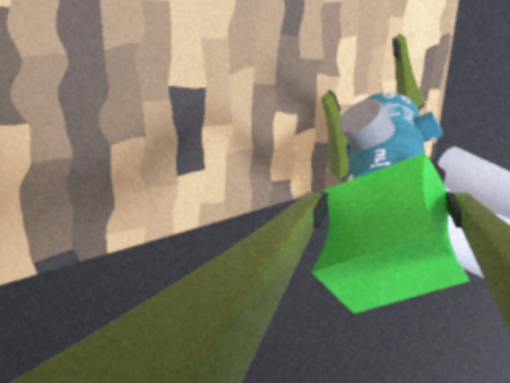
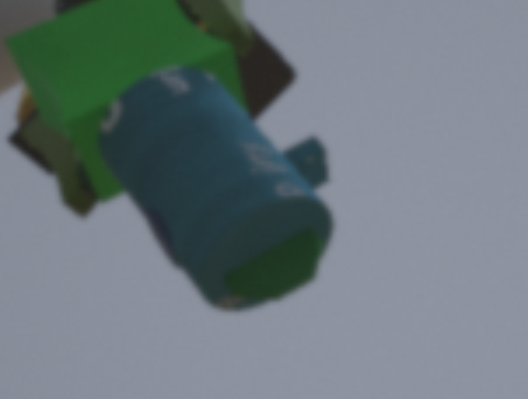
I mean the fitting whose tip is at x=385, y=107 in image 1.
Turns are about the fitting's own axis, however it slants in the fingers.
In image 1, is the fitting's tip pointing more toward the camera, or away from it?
Away
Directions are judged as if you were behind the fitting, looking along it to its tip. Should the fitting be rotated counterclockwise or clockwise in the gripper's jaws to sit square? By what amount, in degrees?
26° clockwise
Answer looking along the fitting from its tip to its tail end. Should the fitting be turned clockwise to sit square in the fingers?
No
